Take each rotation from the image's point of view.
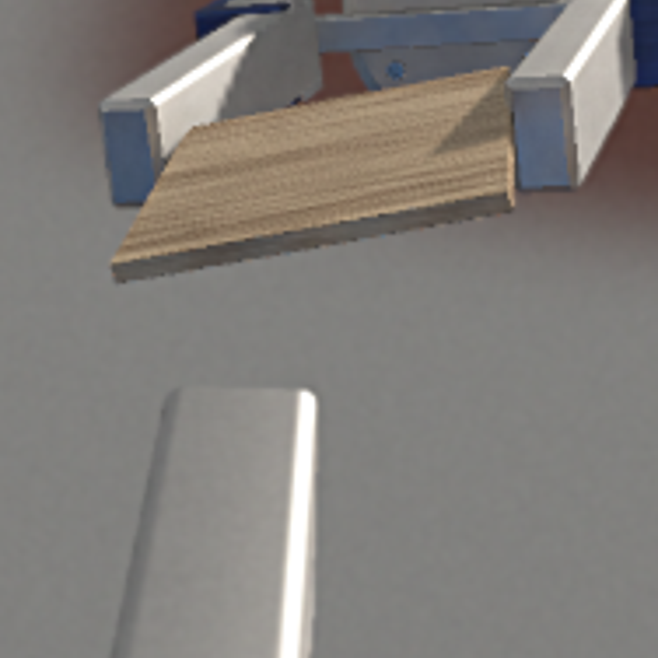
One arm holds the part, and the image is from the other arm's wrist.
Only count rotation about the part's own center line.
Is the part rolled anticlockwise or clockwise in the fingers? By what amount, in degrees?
Anticlockwise, 5.2°
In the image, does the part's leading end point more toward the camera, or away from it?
Toward
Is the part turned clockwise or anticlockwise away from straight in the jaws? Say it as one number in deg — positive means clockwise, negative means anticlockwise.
-5.2
